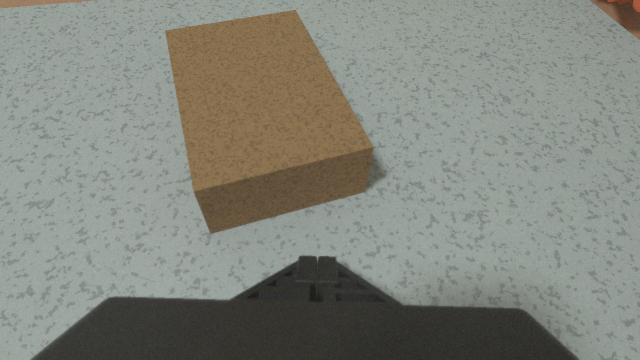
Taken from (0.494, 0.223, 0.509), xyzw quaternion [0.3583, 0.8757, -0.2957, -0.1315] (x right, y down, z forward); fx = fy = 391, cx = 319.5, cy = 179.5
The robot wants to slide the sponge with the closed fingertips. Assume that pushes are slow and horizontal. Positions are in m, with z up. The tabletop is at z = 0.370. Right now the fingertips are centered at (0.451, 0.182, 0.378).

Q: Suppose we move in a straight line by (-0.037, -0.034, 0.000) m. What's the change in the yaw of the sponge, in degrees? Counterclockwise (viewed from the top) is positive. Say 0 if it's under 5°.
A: 9

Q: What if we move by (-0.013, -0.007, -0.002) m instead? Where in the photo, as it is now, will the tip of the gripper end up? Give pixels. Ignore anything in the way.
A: (328, 241)

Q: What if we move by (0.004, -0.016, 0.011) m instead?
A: (275, 235)
